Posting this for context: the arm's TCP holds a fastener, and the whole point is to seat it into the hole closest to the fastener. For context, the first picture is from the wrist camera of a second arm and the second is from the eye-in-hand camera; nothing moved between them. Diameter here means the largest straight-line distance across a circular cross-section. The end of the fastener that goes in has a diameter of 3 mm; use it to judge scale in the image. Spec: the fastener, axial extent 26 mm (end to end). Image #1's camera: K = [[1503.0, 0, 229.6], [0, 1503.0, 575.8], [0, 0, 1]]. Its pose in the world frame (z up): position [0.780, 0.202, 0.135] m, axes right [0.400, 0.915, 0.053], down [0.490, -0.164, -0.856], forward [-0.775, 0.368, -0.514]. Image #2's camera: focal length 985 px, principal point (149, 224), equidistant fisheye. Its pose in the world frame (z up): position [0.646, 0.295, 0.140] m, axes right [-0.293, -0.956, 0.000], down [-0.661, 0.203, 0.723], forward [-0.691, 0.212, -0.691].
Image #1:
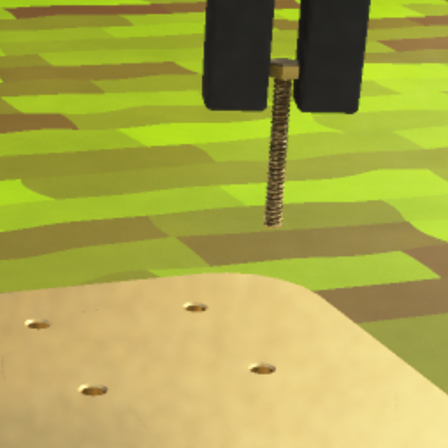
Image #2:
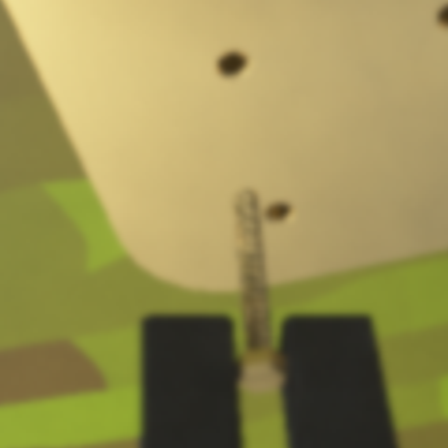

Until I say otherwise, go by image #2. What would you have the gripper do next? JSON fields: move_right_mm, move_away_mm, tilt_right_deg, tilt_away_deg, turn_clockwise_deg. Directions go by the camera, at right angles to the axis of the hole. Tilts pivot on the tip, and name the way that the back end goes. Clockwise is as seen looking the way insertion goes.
{"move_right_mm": 0.2, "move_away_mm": -0.3, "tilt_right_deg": 0, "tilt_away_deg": 0, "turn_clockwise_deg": 0}
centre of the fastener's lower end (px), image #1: (272, 225)
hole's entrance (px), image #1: (262, 368)
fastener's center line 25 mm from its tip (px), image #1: (284, 66)
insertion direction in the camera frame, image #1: [-0.05, 0.86, 0.51]
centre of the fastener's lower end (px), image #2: (245, 196)
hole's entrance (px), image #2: (233, 65)
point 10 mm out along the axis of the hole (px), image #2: (238, 113)
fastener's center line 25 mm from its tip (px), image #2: (261, 374)
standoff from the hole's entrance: 24.7 mm
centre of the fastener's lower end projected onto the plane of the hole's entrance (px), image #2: (232, 66)
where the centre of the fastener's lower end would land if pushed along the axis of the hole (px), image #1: (262, 367)
